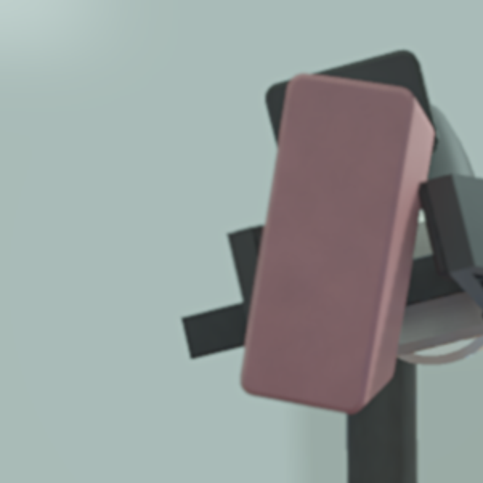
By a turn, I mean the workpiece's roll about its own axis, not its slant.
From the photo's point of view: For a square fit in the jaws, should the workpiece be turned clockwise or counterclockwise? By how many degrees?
counterclockwise, 23.9°
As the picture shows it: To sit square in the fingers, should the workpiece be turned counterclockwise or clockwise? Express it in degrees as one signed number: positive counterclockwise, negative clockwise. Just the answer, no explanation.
23.9
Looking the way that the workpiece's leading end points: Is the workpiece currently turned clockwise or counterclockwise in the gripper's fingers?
counterclockwise
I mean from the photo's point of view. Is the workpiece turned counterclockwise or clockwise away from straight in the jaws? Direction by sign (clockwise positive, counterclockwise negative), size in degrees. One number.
23.9
